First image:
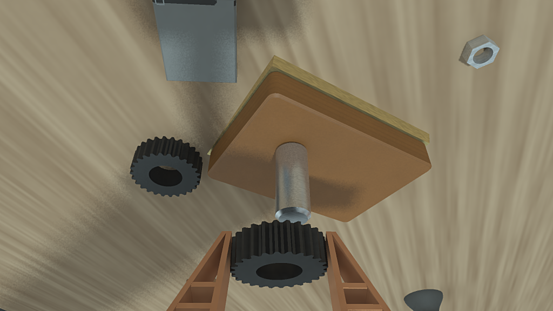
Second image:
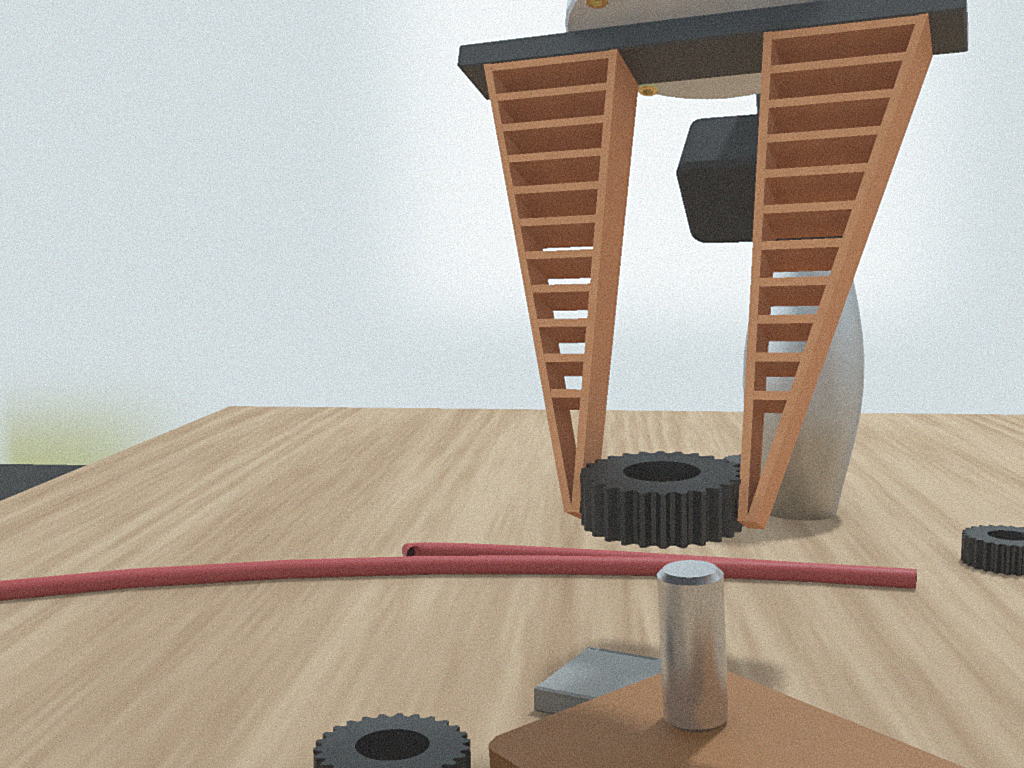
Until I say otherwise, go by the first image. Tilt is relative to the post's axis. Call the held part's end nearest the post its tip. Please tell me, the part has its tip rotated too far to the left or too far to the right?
Too far to the left.
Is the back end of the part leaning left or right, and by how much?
Right, 2°
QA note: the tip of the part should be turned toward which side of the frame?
Right
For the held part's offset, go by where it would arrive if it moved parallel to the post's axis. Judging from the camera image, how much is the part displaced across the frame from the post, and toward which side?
5.3 mm toward the left
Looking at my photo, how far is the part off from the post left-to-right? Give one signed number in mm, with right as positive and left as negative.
-5.3 mm
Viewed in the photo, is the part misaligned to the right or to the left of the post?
Left
